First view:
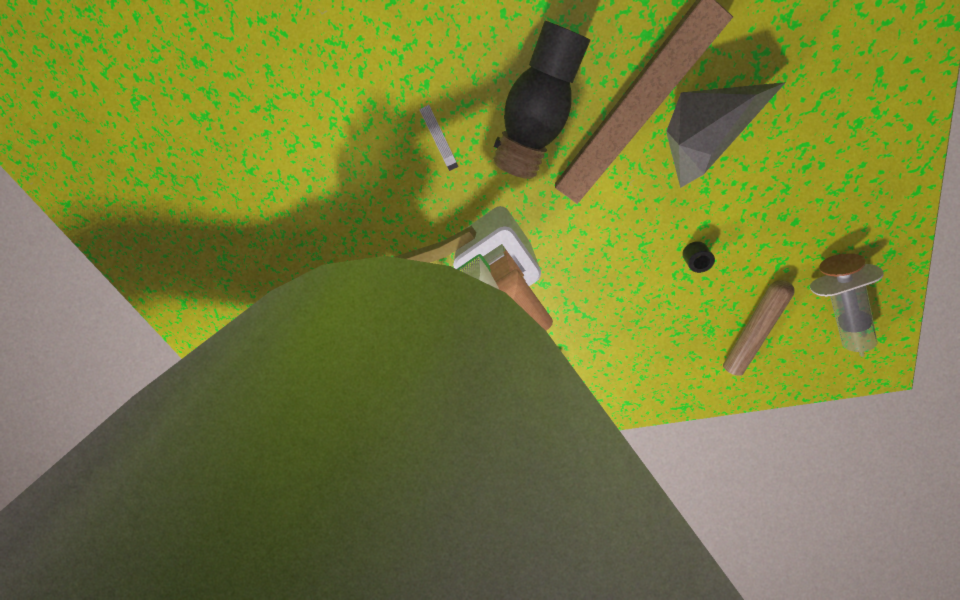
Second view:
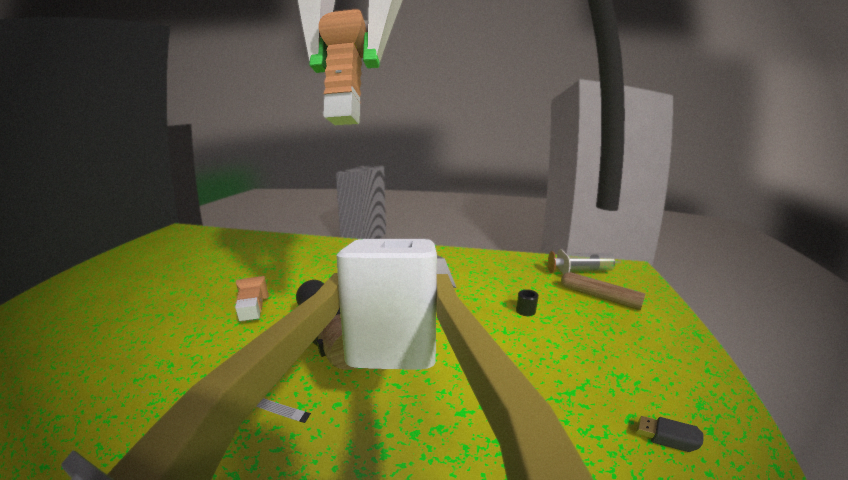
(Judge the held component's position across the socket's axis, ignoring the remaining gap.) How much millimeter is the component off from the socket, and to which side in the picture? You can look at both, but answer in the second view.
27 mm to the left
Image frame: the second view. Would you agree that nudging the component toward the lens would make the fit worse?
No
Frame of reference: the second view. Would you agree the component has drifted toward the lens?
No
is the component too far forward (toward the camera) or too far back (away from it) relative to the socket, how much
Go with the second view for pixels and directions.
too far back, 12 mm
